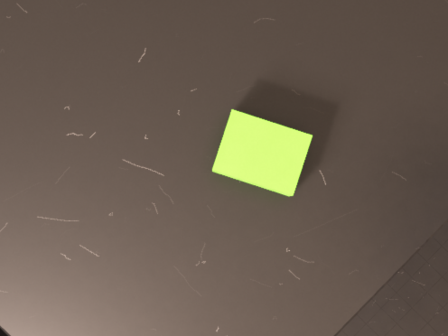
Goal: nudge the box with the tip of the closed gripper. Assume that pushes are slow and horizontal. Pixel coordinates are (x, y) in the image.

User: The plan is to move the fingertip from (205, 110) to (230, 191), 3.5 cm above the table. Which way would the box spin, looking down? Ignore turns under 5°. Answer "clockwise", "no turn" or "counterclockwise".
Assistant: counterclockwise
